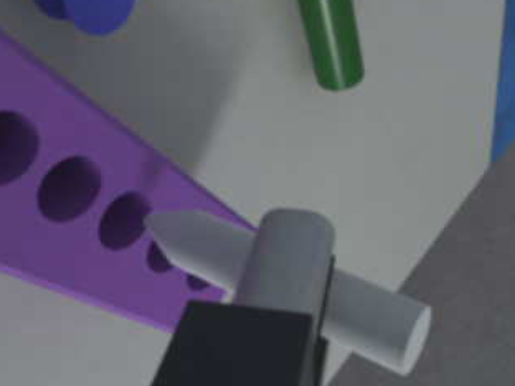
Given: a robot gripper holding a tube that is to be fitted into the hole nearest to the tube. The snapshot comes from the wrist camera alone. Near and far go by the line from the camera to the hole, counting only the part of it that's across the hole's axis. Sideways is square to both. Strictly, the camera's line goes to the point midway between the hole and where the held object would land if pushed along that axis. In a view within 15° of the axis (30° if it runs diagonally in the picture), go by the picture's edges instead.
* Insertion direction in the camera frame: [-0.81, -0.31, 0.50]
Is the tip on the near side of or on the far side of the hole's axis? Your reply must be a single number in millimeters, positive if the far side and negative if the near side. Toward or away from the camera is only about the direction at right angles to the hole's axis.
2.0
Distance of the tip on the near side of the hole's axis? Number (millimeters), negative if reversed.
-2.0
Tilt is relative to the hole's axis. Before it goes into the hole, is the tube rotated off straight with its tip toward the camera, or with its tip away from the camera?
It's rotated with its tip toward the camera.
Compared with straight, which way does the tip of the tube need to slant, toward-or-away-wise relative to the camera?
Away from the camera
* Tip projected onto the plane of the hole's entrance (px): (137,213)
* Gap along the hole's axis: 4.3 mm
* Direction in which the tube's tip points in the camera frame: [-0.87, -0.27, 0.42]
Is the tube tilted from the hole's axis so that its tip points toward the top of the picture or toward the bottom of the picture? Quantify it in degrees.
Down, 5 degrees
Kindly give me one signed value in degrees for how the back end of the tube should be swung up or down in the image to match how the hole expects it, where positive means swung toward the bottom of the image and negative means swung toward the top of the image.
+5°
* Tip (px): (148,219)
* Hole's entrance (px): (125,220)
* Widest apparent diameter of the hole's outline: 67 px
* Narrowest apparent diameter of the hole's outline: 44 px
